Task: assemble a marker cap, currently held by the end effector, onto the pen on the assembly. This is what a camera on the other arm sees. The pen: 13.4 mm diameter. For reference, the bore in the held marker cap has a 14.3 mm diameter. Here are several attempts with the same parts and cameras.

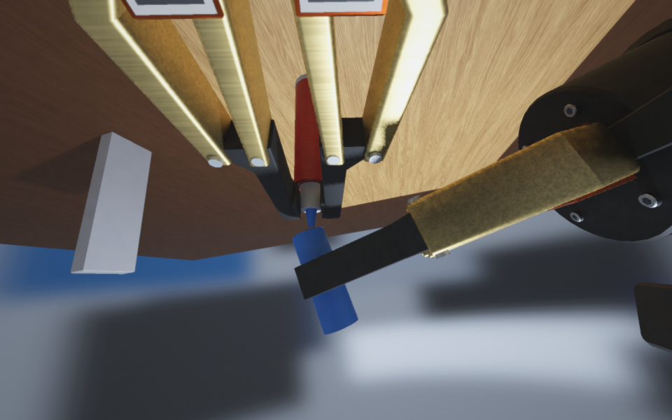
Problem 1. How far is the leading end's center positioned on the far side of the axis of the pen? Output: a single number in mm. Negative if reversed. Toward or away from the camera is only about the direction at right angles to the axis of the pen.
-4.3
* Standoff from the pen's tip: 5.3 mm

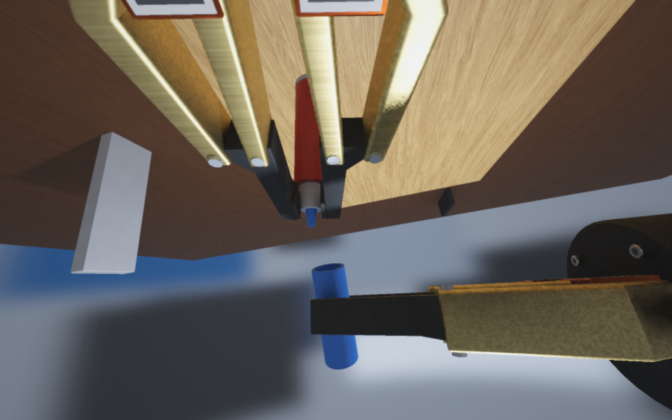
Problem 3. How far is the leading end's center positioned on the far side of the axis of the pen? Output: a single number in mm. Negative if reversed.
-0.8
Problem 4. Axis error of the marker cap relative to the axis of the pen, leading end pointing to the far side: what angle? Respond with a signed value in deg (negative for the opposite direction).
-17.5
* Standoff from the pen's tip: 23.0 mm

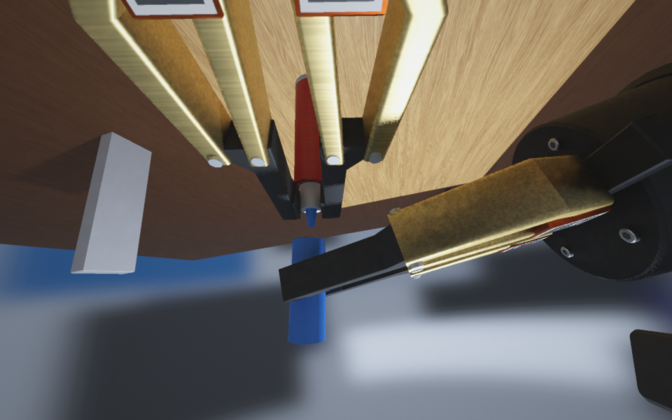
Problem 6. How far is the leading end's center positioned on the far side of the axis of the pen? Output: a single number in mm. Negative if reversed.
-1.6
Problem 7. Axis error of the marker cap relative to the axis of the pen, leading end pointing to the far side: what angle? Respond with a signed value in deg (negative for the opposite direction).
-0.6
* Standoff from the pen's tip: 8.2 mm

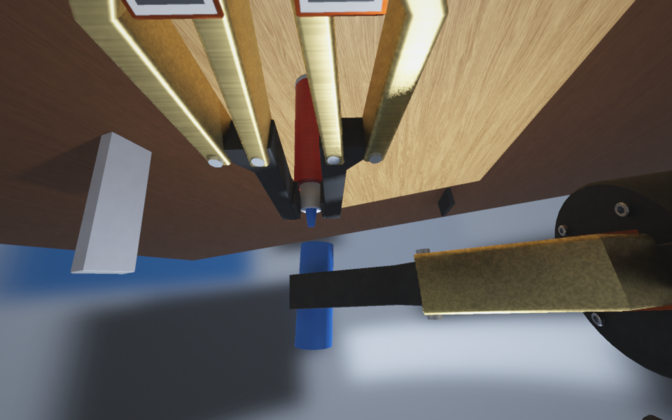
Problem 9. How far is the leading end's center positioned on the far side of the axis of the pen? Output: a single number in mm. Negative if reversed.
-1.6
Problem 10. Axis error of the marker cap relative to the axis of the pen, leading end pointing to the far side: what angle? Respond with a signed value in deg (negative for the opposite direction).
0.2
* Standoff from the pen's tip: 10.7 mm
